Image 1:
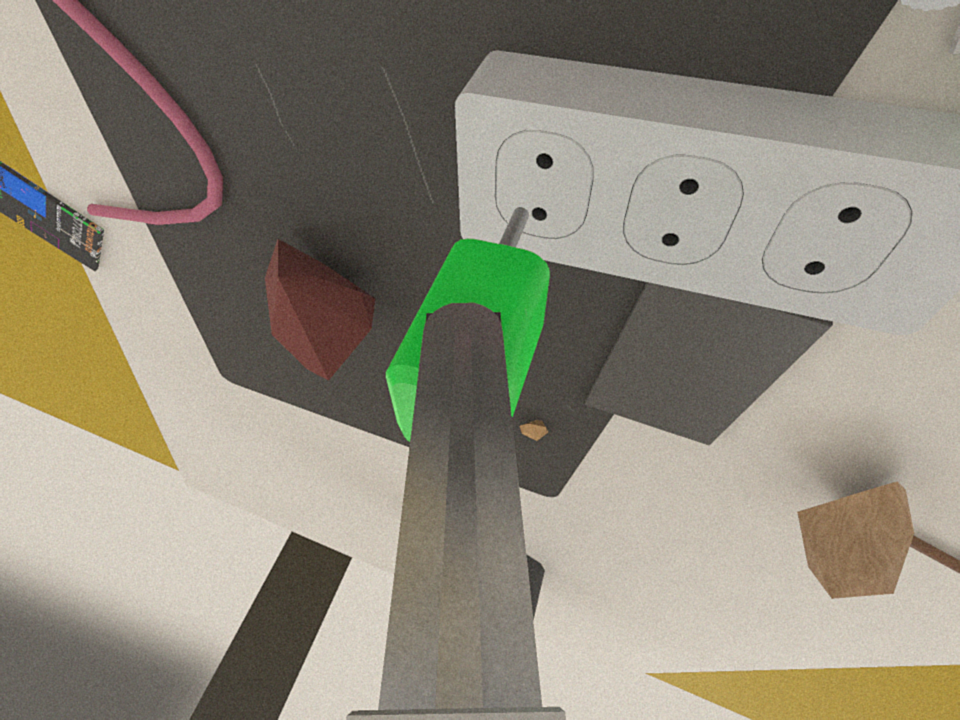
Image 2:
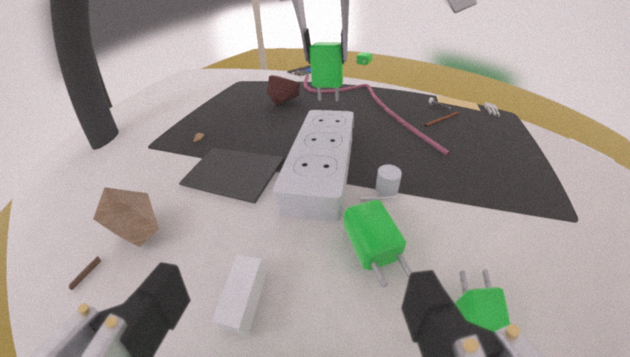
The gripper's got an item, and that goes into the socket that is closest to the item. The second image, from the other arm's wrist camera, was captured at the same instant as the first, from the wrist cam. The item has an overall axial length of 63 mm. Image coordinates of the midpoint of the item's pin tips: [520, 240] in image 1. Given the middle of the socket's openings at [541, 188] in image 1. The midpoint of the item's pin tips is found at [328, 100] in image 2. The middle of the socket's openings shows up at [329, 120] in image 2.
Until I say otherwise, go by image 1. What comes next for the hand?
It's lined up and straight, so slide it straight in.
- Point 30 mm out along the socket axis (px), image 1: [515, 251]
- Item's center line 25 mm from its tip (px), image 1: [494, 302]
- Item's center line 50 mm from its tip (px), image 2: [326, 55]
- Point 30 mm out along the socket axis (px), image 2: [328, 96]
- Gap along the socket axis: 25 mm
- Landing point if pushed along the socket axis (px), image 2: [329, 120]
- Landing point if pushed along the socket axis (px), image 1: [541, 188]
